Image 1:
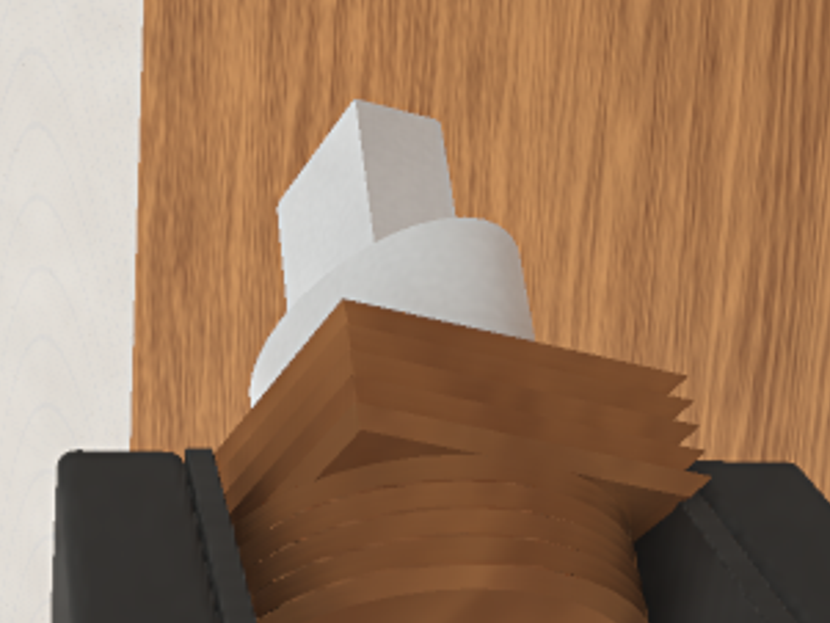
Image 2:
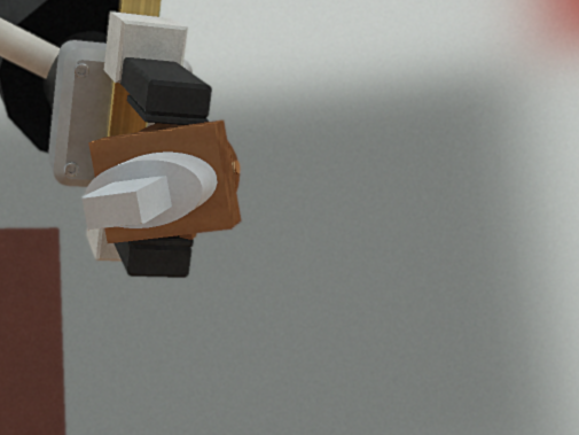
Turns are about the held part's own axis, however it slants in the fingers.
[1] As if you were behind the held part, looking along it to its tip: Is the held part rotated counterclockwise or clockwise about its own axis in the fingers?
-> Clockwise
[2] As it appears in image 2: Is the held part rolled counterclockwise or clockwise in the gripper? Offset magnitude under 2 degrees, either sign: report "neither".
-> Counterclockwise
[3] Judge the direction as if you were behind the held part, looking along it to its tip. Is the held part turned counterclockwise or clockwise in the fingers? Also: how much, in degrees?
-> Clockwise, 18 degrees
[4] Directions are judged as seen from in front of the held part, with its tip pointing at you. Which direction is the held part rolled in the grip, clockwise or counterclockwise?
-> Counterclockwise
